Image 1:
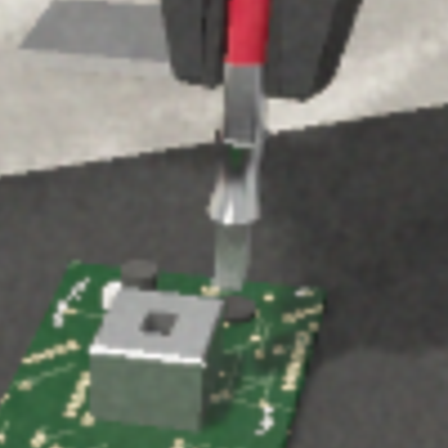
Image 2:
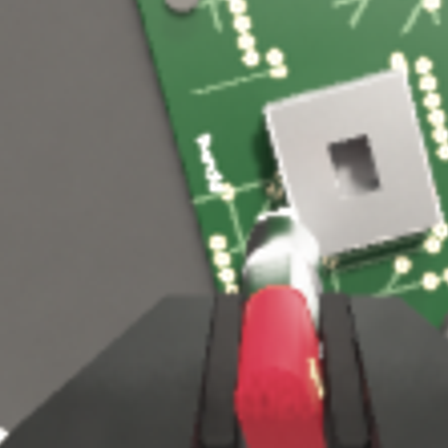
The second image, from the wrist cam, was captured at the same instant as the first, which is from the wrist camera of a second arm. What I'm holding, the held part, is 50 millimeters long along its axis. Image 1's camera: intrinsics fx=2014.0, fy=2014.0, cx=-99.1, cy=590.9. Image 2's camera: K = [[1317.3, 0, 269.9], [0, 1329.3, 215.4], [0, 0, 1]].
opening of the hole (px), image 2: (354, 166)
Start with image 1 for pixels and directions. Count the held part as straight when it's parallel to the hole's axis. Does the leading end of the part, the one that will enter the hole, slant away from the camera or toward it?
toward
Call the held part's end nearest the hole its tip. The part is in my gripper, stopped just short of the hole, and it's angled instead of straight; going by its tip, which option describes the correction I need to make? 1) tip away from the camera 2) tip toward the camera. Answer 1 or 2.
1
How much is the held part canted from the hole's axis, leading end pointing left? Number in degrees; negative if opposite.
1
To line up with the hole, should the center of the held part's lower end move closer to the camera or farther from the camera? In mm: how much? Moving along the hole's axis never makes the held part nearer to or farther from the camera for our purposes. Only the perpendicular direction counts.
closer, 3.0 mm
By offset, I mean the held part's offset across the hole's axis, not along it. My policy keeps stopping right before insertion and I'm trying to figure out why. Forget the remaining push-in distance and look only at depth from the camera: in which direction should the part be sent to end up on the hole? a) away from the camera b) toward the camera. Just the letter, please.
b
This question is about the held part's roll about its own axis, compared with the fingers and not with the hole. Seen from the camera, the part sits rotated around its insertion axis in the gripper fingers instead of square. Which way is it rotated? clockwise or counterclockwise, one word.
counterclockwise
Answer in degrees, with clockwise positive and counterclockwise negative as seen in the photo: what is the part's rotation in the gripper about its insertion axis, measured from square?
-17°
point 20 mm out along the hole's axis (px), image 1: (163, 192)
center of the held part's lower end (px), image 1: (229, 282)
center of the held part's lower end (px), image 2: (284, 234)
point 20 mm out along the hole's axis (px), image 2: (358, 187)
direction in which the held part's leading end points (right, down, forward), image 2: [0.02, -0.25, 0.97]
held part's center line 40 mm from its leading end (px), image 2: (281, 374)
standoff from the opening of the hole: 5.0 mm
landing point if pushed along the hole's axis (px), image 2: (286, 228)
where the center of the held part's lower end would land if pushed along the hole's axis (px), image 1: (227, 313)
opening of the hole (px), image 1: (159, 322)
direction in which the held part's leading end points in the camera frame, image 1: [0.01, 0.85, 0.53]
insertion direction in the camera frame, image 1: [0.05, 0.78, 0.62]
